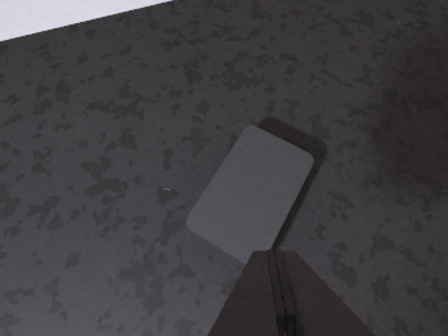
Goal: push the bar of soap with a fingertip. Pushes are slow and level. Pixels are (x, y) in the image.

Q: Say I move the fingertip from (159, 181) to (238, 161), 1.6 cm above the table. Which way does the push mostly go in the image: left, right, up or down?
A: right

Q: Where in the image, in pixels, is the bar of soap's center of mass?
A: (252, 195)

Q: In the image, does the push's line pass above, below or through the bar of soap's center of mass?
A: Above it

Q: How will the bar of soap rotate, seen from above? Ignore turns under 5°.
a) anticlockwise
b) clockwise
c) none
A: b
